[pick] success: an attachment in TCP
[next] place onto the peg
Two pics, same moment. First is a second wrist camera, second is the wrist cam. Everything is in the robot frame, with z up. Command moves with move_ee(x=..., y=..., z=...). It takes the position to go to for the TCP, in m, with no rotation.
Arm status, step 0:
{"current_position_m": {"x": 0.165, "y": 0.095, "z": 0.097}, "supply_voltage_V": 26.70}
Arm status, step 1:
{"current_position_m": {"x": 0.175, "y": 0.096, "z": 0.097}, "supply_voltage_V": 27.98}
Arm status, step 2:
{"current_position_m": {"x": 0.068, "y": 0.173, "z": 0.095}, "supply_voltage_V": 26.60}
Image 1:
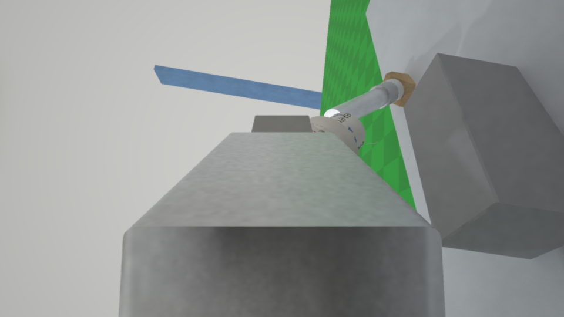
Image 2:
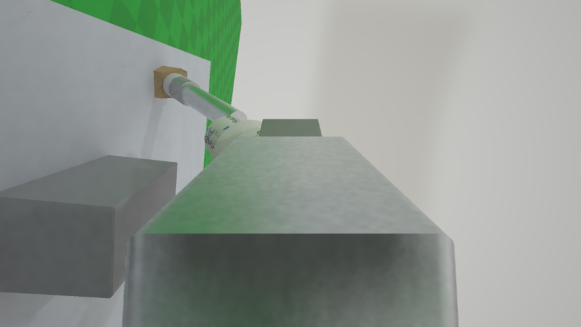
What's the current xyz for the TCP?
{"x": 0.068, "y": 0.173, "z": 0.095}

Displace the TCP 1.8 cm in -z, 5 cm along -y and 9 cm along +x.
move_ee(x=0.158, y=0.123, z=0.077)

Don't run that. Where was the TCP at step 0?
{"x": 0.165, "y": 0.095, "z": 0.097}
